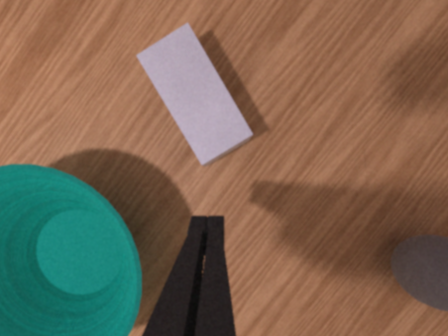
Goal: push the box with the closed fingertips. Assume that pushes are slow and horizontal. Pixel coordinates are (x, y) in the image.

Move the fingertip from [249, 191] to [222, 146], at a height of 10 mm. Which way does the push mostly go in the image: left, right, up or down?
up

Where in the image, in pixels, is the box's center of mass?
[197, 101]

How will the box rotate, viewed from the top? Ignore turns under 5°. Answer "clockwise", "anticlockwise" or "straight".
straight
